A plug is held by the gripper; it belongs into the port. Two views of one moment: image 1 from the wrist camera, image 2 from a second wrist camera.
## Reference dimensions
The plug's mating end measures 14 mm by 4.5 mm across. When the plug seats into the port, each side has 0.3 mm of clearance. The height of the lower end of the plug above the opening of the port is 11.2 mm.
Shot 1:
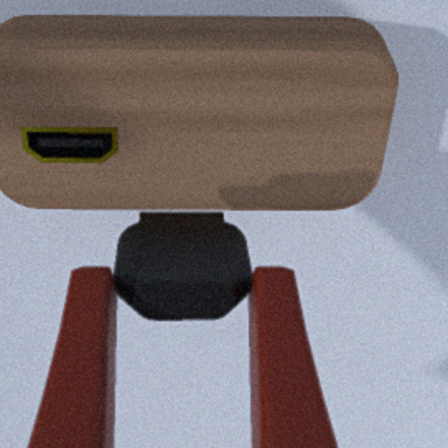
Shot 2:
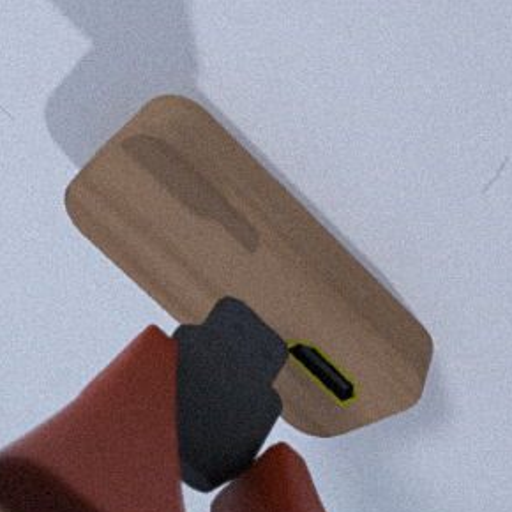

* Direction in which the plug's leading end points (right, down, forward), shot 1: [-0.01, -0.52, 0.86]
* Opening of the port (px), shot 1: [70, 145]
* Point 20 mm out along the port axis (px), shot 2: [289, 459]
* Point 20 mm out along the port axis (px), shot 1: [56, 211]
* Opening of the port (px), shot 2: [324, 371]
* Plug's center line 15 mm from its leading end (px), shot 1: [182, 263]
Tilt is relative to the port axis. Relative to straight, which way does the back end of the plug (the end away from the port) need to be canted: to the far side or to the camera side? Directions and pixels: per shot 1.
Far side
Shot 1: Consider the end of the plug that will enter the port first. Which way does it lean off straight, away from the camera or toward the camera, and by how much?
Away from the camera, 11°
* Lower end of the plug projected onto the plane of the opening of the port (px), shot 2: [280, 280]
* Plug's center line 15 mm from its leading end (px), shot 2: [211, 398]
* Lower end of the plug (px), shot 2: [258, 325]
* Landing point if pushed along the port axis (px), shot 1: [181, 187]
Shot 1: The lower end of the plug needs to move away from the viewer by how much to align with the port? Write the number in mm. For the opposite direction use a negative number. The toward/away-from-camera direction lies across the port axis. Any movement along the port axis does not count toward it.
-5.8
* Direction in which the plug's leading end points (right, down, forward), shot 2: [0.50, -0.66, 0.56]
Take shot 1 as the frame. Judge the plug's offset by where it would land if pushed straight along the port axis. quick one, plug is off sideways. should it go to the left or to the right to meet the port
to the left
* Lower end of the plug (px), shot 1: [181, 223]
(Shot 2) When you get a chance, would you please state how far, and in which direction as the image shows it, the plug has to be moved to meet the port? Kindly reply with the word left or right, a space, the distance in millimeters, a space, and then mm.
right 13.0 mm
